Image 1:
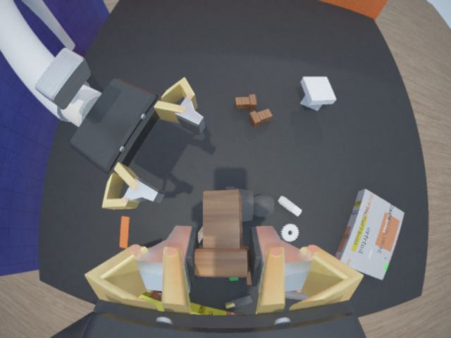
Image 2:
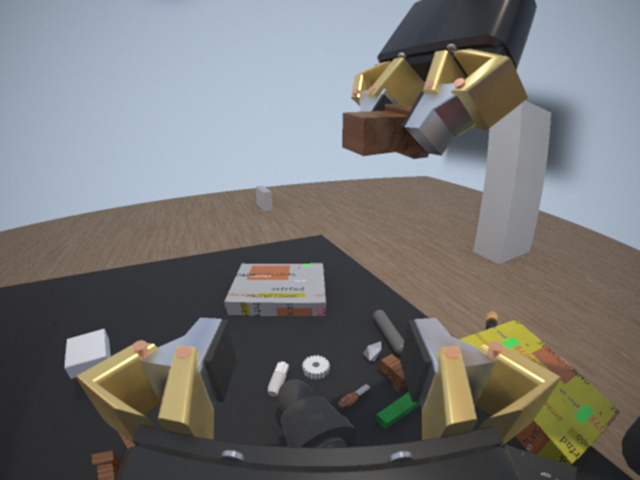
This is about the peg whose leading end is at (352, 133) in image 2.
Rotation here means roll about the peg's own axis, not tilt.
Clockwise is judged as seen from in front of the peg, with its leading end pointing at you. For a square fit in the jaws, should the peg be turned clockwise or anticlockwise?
Anticlockwise
